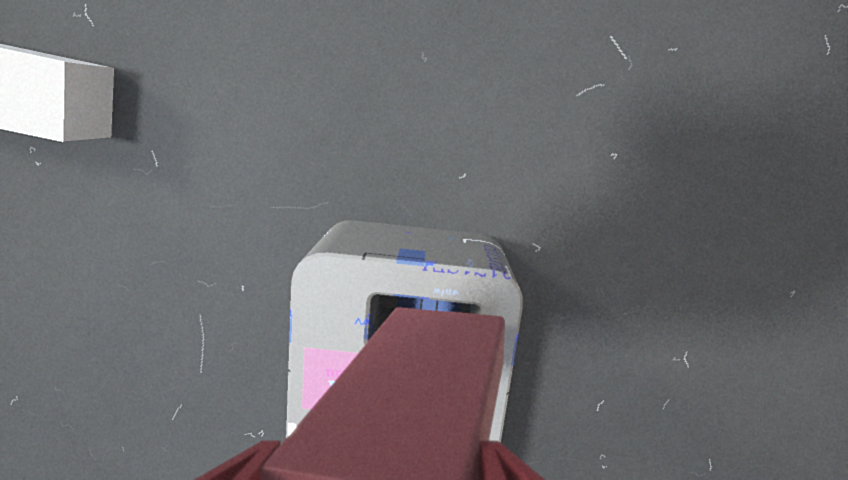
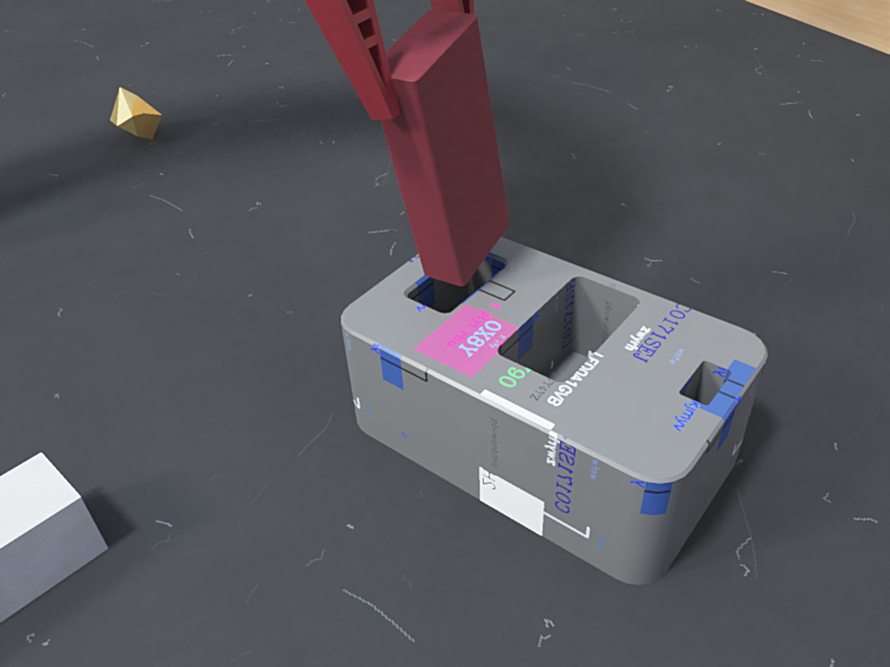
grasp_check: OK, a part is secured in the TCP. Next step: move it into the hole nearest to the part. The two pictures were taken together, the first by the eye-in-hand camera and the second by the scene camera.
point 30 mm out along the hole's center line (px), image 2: [454, 211]
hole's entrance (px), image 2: [457, 277]
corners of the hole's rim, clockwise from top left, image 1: [370, 294], [482, 306], [475, 358], [366, 347]
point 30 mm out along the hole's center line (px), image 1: [420, 368]
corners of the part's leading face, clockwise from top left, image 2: [471, 212], [511, 222], [464, 287], [422, 275]
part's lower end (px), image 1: [448, 337]

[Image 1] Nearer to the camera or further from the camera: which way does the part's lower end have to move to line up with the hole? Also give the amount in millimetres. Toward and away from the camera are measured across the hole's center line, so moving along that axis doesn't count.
0.2 mm further
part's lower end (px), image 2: [467, 248]
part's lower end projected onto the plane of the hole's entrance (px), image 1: [447, 326]
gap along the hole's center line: 8.5 mm
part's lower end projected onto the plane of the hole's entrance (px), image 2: [468, 266]
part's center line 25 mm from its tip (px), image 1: [432, 370]
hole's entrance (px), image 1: [423, 327]

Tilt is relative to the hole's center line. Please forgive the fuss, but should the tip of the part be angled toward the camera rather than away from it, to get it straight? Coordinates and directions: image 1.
Yes

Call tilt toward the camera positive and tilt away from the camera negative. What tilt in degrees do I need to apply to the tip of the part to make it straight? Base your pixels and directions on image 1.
+2.1°

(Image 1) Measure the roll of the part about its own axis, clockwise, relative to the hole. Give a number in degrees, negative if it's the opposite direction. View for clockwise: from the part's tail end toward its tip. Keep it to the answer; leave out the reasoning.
-6.0

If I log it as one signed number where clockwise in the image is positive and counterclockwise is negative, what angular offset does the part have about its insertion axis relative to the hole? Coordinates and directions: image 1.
-6.0°
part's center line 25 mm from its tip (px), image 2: [457, 199]
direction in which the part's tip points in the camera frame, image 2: [0.17, 0.64, 0.75]

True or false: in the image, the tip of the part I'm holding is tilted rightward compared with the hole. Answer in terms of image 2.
True

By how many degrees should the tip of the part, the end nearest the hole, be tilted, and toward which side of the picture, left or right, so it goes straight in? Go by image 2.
8.1° to the left
